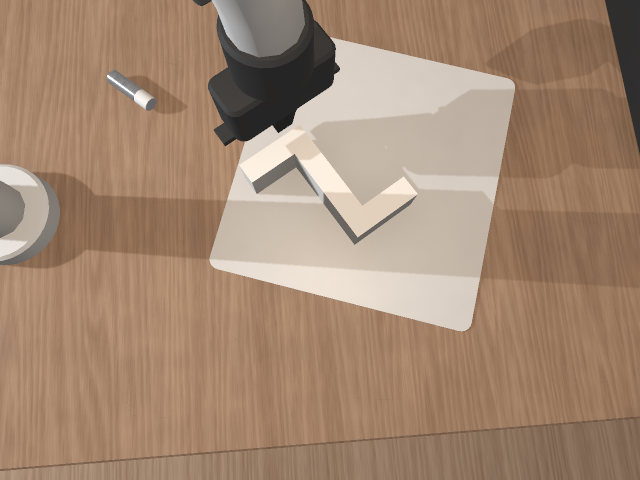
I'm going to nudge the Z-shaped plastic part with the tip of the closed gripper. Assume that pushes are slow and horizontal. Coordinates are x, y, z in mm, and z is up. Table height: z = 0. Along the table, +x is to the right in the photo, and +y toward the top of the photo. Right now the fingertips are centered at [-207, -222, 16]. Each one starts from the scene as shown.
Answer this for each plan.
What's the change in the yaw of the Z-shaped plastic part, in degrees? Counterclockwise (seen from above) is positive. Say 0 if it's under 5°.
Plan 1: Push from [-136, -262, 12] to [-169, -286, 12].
0
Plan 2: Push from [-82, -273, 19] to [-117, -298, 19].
-16
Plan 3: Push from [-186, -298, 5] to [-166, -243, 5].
-19
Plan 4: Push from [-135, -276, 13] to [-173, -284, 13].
0
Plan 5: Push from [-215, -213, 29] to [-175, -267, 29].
0
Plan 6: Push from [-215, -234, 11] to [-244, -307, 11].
24
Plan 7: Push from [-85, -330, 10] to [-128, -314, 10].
0
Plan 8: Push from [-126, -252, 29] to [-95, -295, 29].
-9
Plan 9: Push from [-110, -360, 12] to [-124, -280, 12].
19
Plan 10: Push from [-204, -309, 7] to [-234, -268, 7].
-10
